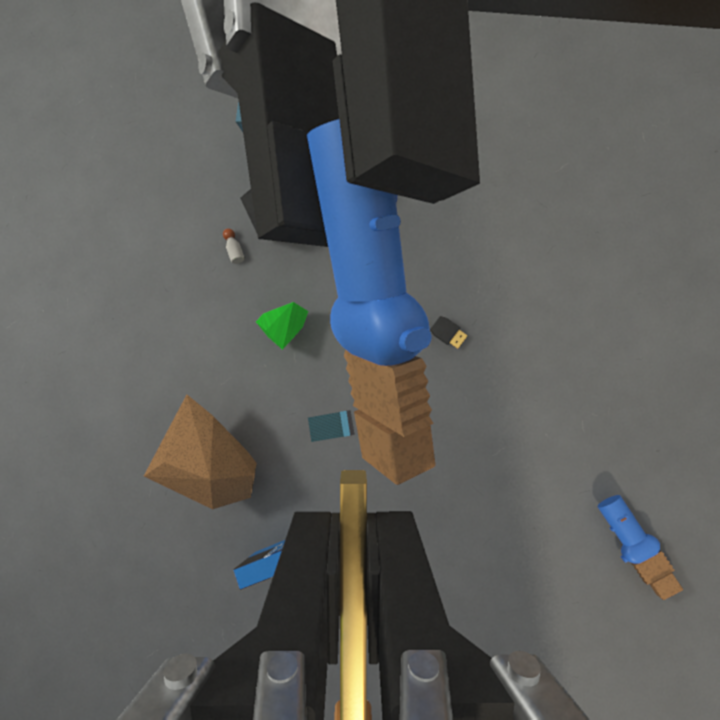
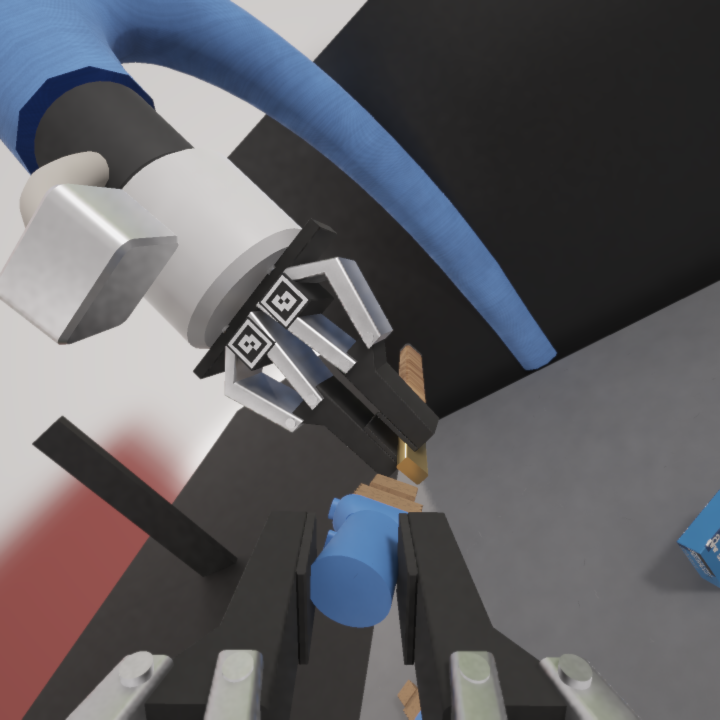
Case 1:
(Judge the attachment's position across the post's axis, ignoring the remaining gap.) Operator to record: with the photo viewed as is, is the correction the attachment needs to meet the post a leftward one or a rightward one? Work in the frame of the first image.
Leftward
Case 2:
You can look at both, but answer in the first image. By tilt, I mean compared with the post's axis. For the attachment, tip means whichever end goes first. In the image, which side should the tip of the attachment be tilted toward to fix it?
Left
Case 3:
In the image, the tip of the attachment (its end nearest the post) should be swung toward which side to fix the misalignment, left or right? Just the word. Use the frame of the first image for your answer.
left
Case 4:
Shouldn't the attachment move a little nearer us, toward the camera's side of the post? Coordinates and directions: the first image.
Yes
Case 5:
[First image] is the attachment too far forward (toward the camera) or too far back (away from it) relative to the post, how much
too far back, 1 mm
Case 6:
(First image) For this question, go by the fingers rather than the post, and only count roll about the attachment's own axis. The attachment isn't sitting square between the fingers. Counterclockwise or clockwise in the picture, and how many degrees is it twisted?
Clockwise, 16°
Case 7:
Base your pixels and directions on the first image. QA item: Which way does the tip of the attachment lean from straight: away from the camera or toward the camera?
The tip leans 17° away from the camera.
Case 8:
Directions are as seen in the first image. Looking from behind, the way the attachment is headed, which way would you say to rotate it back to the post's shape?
Clockwise.
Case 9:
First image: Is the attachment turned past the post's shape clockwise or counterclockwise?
counterclockwise
